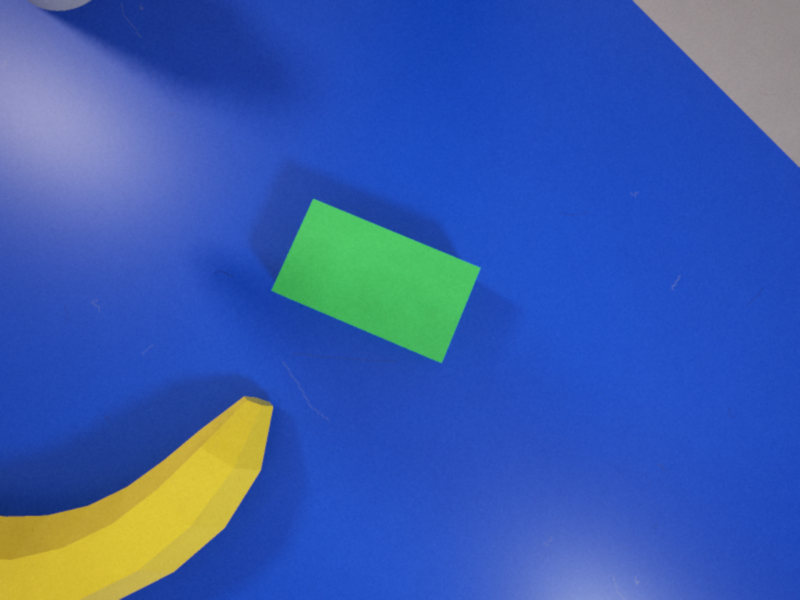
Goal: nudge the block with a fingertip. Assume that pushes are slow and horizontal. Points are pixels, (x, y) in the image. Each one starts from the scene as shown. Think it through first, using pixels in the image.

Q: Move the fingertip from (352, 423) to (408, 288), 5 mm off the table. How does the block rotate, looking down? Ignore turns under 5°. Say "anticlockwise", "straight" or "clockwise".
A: Center of mass: (377, 283)
Looking along the push, its line passes 12 mm right of the center of mass.
Pushing on the right turns it counterclockwise.
Answer: anticlockwise

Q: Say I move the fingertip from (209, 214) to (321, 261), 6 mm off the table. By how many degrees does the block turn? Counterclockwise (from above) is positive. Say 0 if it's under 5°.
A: Center of mass: (377, 283)
The line of the push goes through the center of mass.
That leaves almost no lever to turn it.
Answer: 0

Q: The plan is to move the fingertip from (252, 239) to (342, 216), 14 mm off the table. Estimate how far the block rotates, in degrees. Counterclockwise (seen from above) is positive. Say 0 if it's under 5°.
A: Center of mass: (377, 283)
Looking along the push, its line passes 30 mm left of the center of mass.
Pushing on the left turns it clockwise.
Answer: -23
